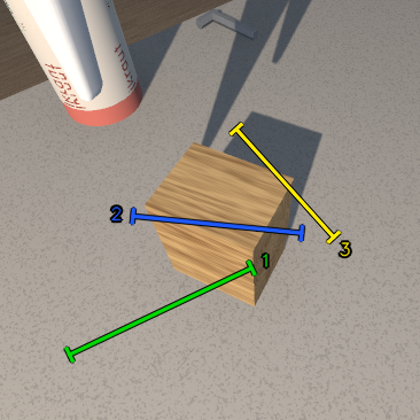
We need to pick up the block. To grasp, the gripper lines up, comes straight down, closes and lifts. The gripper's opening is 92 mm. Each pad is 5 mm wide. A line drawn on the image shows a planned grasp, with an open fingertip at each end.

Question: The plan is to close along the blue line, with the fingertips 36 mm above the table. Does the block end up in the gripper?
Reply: Yes
